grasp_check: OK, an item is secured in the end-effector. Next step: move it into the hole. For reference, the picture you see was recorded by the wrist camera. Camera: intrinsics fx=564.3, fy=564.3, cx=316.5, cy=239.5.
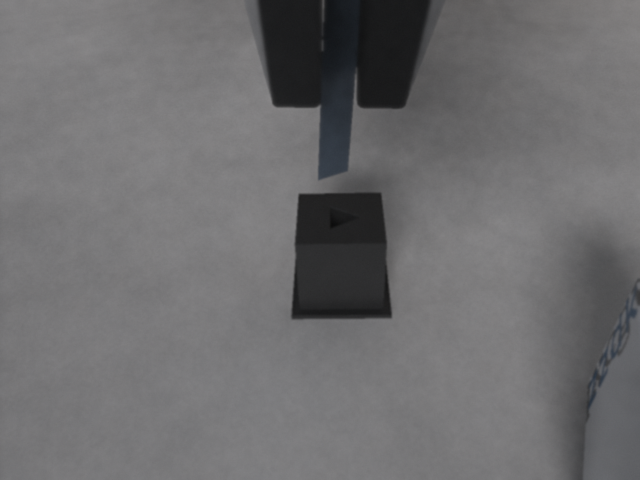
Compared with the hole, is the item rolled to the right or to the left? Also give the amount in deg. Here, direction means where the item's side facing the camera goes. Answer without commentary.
0°
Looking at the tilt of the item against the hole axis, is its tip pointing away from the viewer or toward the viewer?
away
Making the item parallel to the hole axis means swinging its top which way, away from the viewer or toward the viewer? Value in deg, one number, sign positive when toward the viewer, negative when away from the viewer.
-2
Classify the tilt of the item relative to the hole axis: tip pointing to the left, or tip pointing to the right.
left
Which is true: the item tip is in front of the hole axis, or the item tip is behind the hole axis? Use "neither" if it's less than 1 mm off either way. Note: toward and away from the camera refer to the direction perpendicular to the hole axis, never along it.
neither
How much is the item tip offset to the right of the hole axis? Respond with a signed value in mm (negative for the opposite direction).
-2.5
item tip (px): (328, 170)
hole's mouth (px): (340, 217)
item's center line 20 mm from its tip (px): (332, 85)
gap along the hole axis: 13.2 mm
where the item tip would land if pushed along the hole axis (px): (329, 218)
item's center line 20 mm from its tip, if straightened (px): (325, 83)
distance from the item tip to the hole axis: 2.6 mm
